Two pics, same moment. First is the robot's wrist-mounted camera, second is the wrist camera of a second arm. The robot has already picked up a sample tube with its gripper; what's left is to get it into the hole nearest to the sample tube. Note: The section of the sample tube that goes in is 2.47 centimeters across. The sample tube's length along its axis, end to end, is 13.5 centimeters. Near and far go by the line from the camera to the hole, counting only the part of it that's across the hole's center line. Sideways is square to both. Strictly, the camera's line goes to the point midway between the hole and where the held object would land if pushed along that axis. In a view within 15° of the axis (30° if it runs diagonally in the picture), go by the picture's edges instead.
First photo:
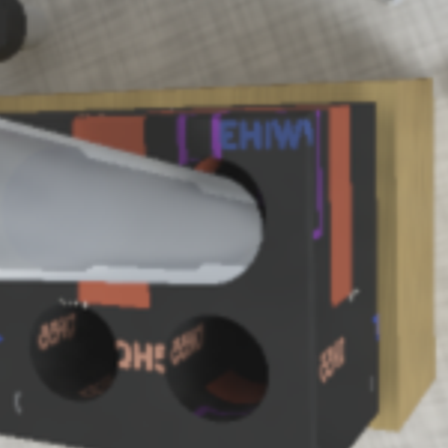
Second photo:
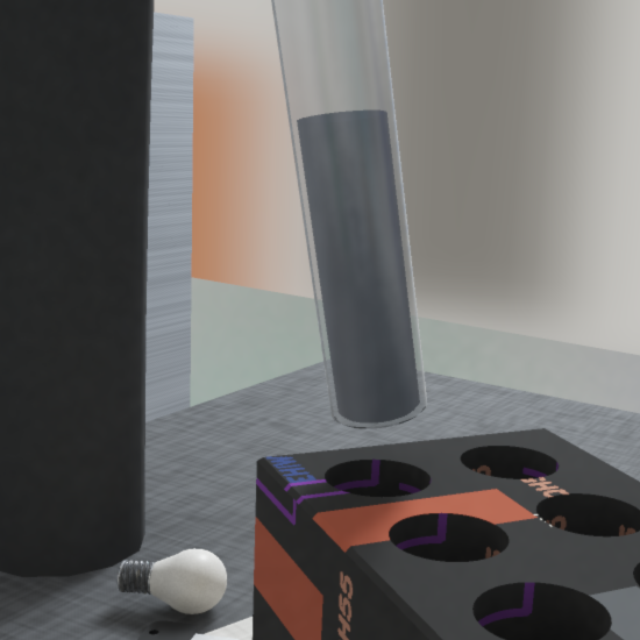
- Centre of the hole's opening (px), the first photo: (210, 212)
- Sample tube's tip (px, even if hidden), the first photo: (209, 229)
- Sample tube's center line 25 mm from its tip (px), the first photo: (167, 223)
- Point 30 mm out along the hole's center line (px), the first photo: (162, 228)
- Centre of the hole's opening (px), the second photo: (378, 477)
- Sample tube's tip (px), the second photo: (379, 411)
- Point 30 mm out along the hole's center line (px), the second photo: (384, 363)
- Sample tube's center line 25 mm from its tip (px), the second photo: (368, 318)
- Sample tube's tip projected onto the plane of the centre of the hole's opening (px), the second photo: (376, 469)
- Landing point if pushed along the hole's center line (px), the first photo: (232, 220)
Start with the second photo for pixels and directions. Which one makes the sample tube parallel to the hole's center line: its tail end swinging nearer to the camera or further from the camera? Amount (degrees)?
5 deg further
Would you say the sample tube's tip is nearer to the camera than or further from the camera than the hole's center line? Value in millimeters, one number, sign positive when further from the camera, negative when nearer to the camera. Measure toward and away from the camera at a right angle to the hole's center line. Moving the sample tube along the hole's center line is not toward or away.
6
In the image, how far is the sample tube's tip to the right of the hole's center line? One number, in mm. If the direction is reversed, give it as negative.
0
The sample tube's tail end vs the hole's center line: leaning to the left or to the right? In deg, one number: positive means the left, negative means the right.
10
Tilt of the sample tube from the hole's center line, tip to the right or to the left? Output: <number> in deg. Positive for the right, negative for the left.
10
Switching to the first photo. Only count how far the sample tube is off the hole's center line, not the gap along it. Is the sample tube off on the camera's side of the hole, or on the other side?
the camera's side
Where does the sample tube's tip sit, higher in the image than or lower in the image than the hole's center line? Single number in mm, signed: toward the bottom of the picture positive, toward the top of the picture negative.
4
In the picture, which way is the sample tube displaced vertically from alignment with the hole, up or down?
Down
